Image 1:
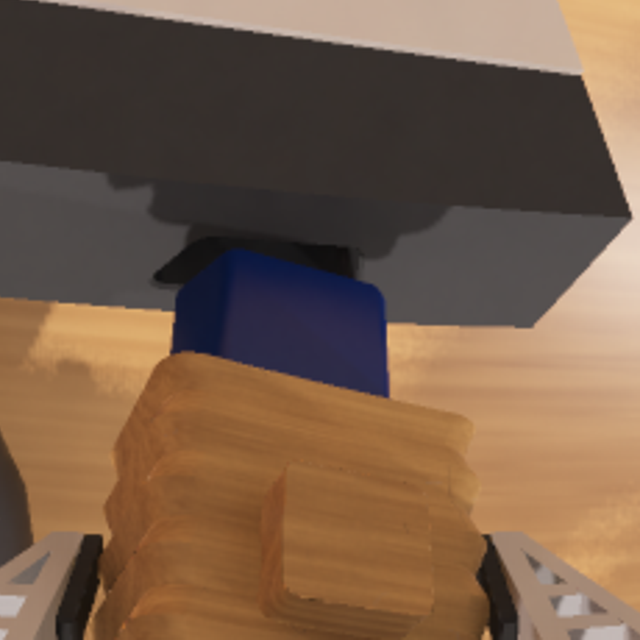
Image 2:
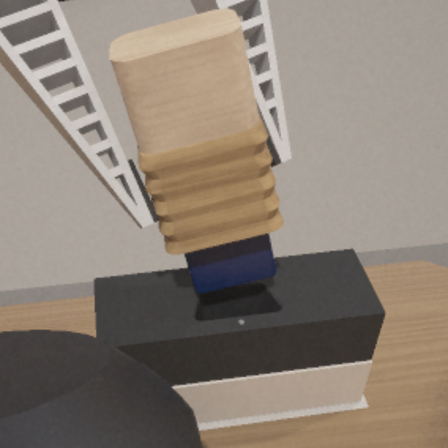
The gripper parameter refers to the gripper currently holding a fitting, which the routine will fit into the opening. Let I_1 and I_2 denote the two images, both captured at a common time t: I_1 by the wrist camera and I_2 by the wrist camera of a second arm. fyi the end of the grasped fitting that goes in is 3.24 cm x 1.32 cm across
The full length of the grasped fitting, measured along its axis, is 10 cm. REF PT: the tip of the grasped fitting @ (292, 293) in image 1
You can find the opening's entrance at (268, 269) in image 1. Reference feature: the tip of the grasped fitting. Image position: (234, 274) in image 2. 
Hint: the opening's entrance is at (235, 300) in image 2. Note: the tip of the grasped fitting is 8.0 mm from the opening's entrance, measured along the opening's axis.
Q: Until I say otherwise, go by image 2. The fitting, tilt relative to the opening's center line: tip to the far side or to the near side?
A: near side

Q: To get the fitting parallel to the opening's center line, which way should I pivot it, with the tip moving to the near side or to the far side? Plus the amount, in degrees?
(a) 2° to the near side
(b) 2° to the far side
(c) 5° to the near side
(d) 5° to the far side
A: d

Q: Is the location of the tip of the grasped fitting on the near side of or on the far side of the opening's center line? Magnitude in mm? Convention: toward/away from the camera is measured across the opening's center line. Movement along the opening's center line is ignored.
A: 6 mm to the far side

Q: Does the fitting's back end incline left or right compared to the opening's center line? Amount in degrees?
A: 13° left

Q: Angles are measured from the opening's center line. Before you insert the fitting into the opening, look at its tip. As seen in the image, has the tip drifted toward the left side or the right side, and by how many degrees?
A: The right side, 13 degrees
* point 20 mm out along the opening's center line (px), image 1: (284, 384)
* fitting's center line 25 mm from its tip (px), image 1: (289, 430)
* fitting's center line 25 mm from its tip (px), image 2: (221, 225)
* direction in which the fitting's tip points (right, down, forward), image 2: [0.24, 0.81, 0.54]
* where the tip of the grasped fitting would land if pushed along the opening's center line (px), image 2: (233, 288)
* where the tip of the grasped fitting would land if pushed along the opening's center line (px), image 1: (285, 248)
